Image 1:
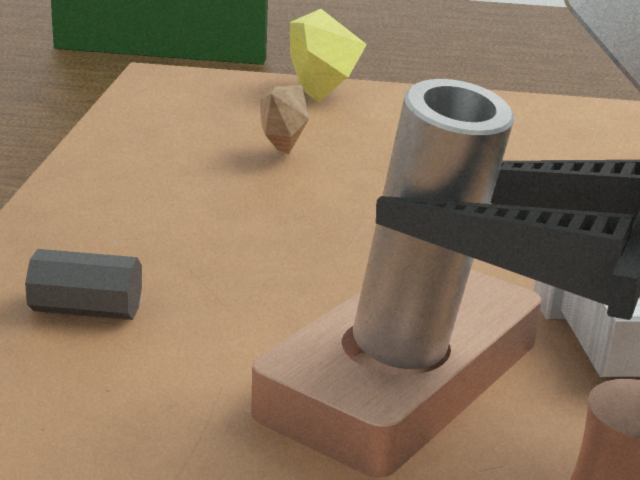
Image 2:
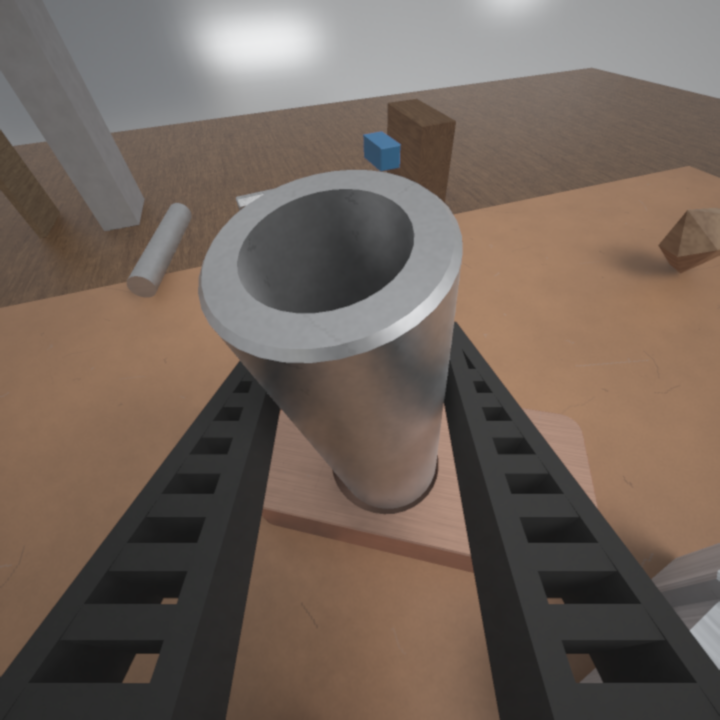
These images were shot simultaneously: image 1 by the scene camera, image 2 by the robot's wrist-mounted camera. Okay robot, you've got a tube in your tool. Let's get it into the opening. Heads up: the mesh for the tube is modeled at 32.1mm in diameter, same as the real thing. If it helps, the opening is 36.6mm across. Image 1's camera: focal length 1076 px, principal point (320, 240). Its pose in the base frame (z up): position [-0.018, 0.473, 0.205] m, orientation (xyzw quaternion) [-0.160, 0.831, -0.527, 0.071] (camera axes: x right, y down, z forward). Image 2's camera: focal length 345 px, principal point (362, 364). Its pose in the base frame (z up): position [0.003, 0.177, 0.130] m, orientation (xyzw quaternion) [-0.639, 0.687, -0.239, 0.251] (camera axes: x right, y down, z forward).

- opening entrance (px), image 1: (396, 344)
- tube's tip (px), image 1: (400, 336)
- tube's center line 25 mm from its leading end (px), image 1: (415, 277)
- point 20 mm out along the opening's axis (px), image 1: (401, 292)
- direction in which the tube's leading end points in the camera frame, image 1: [-0.15, 0.81, 0.57]
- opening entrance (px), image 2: (384, 458)
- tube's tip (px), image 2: (387, 457)
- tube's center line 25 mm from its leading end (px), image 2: (379, 430)
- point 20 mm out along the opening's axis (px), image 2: (385, 429)
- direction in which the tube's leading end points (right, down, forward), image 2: [0.15, 0.52, 0.84]
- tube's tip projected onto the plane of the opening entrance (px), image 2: (386, 461)
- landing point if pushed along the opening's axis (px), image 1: (399, 344)
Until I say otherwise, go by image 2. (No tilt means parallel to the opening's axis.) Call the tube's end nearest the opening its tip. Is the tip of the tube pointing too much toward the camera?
No
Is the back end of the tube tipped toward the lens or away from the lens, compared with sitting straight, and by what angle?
Toward the lens, 9°
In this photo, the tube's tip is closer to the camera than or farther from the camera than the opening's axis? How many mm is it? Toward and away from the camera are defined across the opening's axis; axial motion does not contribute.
0.9 mm closer
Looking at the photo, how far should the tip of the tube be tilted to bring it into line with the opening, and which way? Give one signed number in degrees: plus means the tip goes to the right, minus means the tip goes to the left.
-5°
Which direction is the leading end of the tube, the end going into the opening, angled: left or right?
right
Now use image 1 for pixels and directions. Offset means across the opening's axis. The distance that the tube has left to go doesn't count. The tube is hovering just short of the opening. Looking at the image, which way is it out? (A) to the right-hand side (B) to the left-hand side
A
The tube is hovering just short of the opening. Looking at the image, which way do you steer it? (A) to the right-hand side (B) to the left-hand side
B
